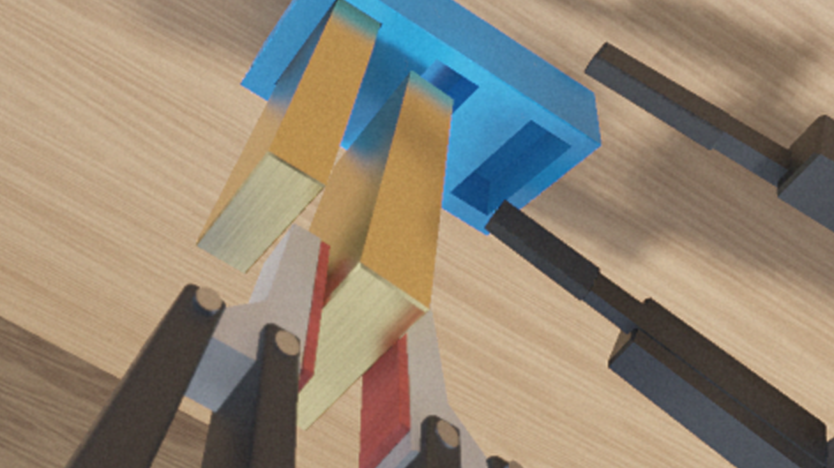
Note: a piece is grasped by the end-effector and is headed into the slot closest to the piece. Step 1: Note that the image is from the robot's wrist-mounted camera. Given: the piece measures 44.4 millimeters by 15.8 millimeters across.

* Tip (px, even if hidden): [391, 133]
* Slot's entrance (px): [418, 114]
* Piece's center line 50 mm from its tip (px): [365, 229]
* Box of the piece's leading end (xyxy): [336, 71, 450, 189]
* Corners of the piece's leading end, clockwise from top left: [412, 71], [450, 99], [372, 189], [336, 164]
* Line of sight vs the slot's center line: 40°
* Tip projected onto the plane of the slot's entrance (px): [399, 101]

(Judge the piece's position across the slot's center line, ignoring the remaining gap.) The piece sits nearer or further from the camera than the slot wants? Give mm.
Nearer, 4 mm.

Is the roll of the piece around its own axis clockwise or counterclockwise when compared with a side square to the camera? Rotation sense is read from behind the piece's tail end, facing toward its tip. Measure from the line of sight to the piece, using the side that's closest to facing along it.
Clockwise

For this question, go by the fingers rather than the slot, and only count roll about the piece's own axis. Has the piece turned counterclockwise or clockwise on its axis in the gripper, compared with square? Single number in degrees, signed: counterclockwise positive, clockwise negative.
0

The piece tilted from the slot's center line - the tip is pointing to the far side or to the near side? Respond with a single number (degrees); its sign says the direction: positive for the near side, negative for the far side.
-12

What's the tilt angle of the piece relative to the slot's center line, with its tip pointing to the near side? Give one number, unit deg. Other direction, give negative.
-12
